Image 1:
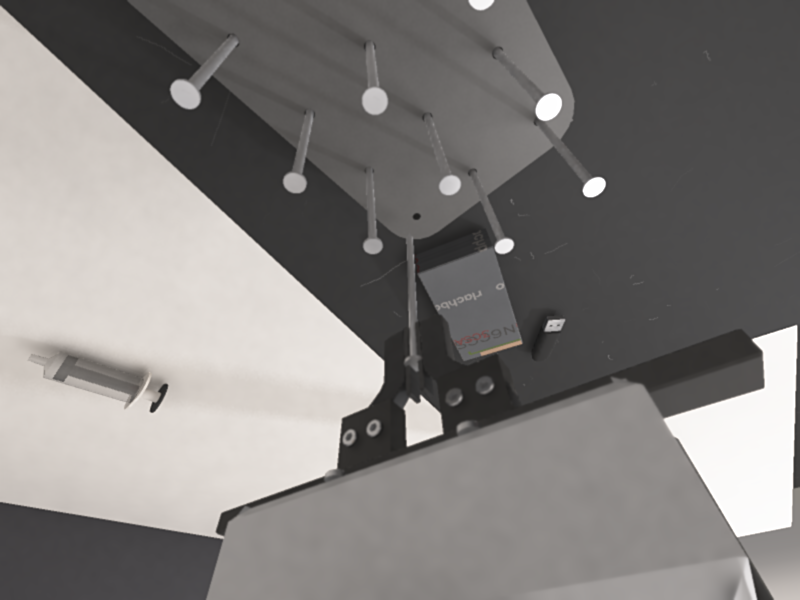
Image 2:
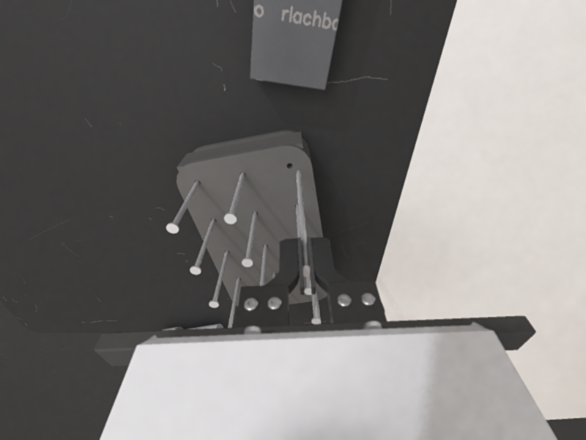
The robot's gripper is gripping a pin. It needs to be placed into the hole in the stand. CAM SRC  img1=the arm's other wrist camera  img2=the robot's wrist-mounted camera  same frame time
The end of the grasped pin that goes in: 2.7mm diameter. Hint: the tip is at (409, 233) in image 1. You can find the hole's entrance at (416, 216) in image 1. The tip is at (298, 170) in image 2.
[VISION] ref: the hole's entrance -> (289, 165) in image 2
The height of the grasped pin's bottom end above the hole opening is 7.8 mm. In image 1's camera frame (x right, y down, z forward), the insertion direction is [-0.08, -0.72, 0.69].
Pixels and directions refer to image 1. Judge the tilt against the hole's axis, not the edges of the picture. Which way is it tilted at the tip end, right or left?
right
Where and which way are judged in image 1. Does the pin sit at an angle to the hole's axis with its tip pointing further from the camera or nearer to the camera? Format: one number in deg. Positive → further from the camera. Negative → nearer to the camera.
+6.6
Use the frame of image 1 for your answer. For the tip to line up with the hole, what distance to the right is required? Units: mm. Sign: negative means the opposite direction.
+4.4
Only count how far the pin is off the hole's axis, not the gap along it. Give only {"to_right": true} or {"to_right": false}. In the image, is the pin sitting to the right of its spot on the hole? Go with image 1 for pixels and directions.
{"to_right": false}
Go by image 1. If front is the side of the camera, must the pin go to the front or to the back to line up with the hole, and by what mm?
To the front, 2.4 mm.
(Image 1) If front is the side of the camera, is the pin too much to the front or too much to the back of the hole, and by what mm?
Too much to the back, 2.4 mm.
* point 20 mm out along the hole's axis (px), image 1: (422, 244)
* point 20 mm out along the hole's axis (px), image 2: (290, 180)
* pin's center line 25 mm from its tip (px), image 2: (300, 196)
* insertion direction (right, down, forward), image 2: [-0.01, -0.58, 0.81]
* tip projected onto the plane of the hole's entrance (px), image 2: (297, 164)
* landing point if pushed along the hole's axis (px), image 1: (407, 223)
